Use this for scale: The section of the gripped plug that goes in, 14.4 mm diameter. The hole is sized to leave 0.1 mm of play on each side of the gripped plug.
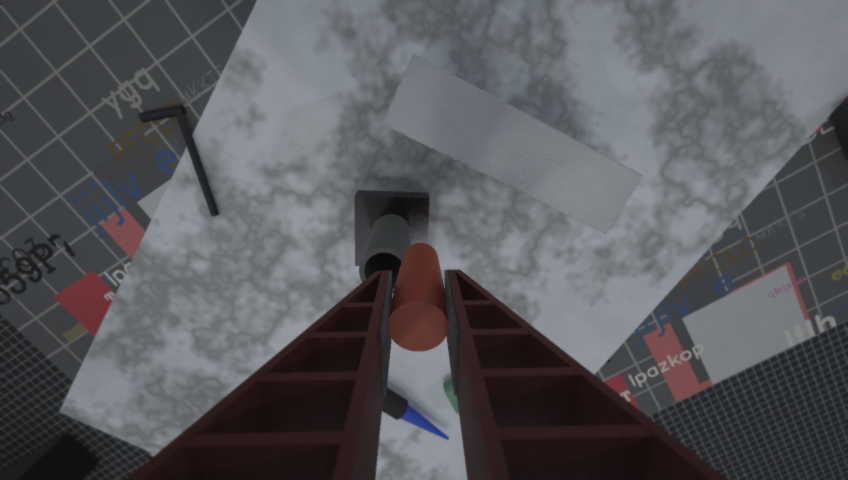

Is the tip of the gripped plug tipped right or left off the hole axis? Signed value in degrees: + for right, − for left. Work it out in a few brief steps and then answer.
Tip at (420, 258)
30 mm back along its center line: (418, 308)
If it were straight, that would be at (422, 298)
The difference has a component of 2.8 px left
At about 3.74 px/mm, that's 2.8 / 3.74 = 0.7 mm
Its tail end leans asin(0.7 / 30) = 1° that way, so its tip points right
Final answer: 1

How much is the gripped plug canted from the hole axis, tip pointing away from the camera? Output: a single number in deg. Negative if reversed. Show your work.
If it were straight, the gripped plug would be seen about 20° from end-on
It's seen about 27° from end-on
Its tail end leans 27 - 20 = 7° away from the camera, so its tip points toward the camera
Final answer: -7

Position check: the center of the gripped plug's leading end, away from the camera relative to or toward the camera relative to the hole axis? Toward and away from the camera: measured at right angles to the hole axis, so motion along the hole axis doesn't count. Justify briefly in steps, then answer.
Tip at (420, 258), hole at (384, 271)
Gap along the axis ≈ 7.8 mm
Pushed straight in, it lands at (420, 251)
Its miss has a component of 23.1 px toward the camera
Scale that way ≈ 2.63 px/mm
Offset = 23.1 / 2.63 = 8.8 mm
Final answer: Toward

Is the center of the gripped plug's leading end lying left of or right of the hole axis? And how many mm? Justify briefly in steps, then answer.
Tip at (420, 258), hole at (384, 271)
Gap along the axis ≈ 7.8 mm
Pushed straight in, it lands at (420, 251)
Its miss has a component of 34.3 px right
Scale that way ≈ 2.81 px/mm
Offset = 34.3 / 2.81 = 12.2 mm
Final answer: Right, 12.2 mm
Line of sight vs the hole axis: 23 deg
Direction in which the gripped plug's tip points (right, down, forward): [0.01, -0.41, 0.91]
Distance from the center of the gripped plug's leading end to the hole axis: 15.0 mm
